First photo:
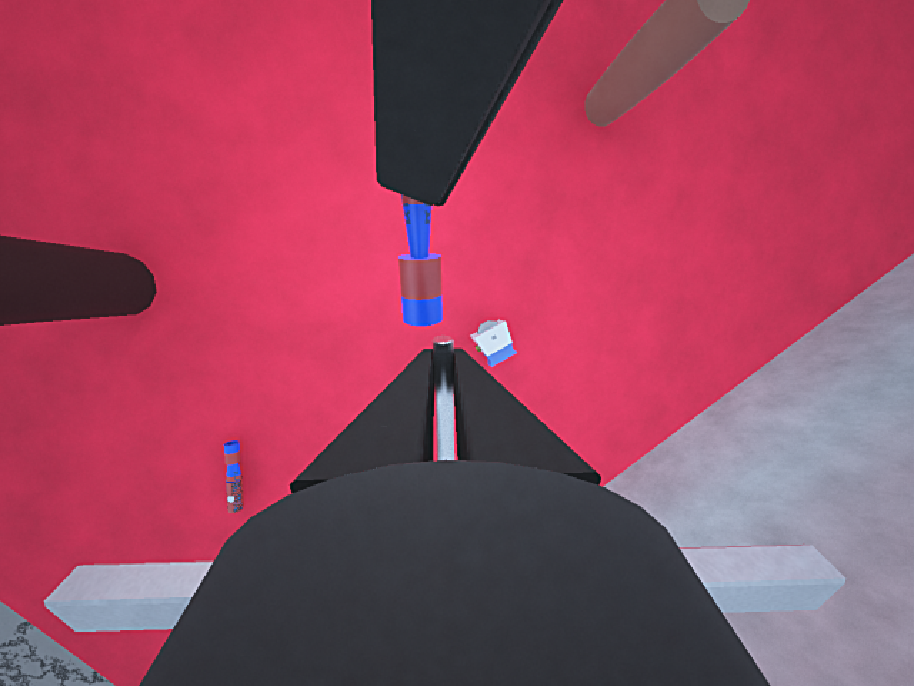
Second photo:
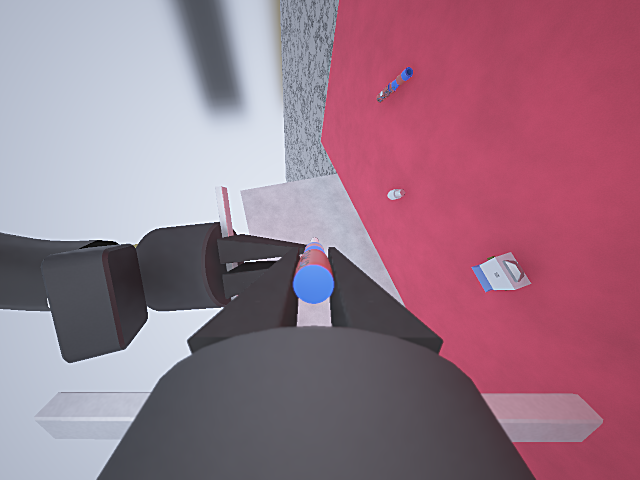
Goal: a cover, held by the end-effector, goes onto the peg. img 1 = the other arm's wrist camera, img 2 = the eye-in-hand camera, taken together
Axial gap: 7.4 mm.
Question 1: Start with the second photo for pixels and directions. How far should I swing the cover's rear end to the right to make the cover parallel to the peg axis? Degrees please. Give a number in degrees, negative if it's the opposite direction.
0
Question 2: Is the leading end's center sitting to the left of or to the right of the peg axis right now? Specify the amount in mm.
0.7 mm left
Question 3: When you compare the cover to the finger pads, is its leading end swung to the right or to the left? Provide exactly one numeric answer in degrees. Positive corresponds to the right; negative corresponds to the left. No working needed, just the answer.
0
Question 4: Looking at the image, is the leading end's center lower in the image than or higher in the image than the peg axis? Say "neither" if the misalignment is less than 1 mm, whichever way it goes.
higher
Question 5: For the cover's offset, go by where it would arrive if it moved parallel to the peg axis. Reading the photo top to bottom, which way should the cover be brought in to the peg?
Toward the bottom
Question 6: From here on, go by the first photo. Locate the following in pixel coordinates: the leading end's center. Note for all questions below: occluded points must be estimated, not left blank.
(422, 319)
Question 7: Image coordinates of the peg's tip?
(442, 338)
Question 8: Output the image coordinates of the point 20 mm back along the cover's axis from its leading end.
(420, 261)
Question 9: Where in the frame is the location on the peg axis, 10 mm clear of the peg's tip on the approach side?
(441, 312)
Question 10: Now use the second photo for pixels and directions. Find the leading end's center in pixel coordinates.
(314, 251)
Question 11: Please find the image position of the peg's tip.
(315, 258)
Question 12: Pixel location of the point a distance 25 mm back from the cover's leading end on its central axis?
(314, 257)
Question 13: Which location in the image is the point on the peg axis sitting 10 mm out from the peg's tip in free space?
(315, 261)
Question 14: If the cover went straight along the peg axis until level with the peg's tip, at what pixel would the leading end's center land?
(314, 249)
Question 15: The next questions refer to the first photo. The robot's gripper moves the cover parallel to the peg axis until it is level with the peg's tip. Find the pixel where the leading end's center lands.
(423, 339)
